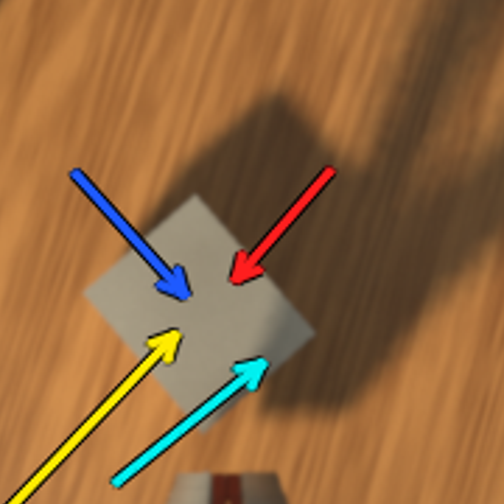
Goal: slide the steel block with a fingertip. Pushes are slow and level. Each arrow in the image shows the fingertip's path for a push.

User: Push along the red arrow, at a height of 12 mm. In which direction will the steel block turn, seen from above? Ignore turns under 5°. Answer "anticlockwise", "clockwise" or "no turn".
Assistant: no turn
